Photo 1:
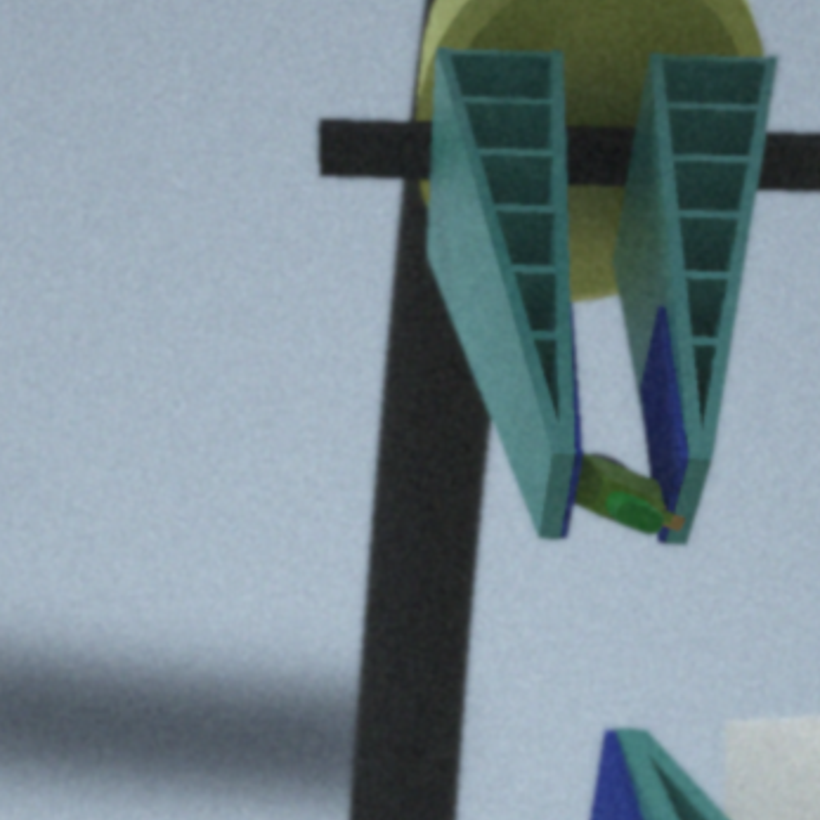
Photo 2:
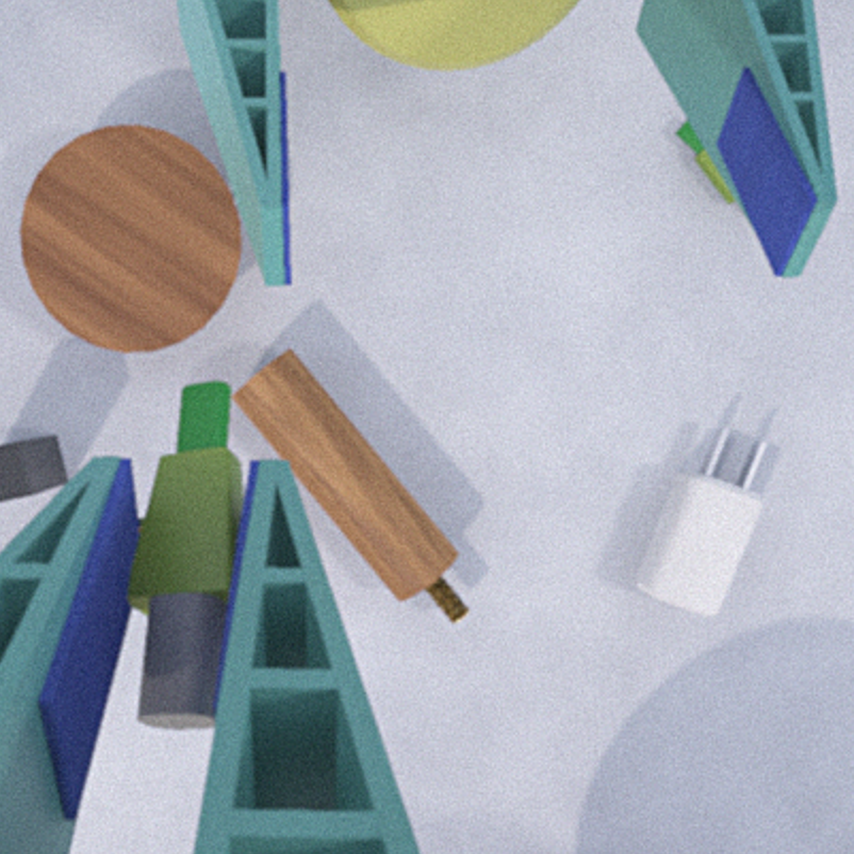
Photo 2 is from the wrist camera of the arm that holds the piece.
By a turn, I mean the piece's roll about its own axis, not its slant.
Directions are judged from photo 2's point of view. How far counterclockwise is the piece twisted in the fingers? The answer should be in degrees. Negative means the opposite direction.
+18
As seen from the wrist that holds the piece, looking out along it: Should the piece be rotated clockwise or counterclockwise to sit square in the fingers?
clockwise
